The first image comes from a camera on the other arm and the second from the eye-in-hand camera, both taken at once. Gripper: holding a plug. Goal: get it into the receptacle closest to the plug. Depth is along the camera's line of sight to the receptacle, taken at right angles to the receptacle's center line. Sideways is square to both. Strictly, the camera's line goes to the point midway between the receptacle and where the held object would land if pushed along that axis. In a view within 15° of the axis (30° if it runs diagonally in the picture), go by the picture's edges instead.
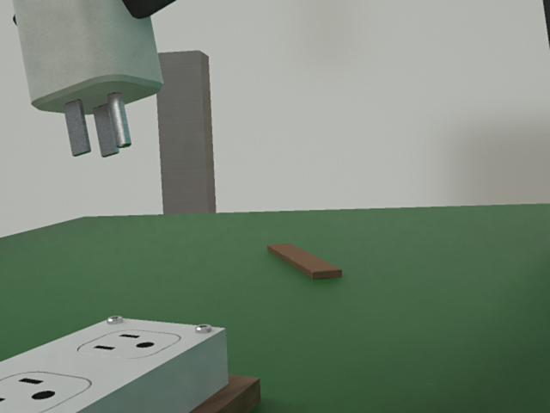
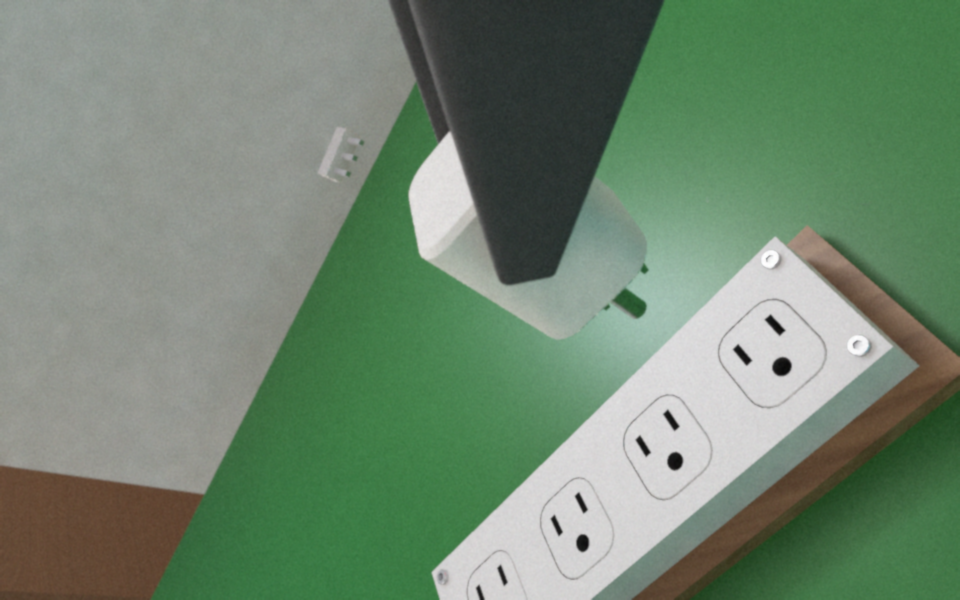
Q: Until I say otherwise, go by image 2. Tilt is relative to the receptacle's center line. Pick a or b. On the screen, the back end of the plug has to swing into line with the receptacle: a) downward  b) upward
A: a
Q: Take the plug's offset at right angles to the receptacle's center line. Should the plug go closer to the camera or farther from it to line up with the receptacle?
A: Closer
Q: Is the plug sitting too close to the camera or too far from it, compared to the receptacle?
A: Too far
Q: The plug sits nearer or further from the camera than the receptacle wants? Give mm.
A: Further, 1.4 mm.
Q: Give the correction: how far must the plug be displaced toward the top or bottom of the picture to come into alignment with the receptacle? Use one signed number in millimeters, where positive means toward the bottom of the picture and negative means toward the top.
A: -3.9 mm
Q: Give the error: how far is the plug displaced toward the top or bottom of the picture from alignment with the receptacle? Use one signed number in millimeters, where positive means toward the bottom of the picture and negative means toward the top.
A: +3.9 mm
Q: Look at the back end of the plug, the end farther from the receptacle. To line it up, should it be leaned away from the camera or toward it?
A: Toward it
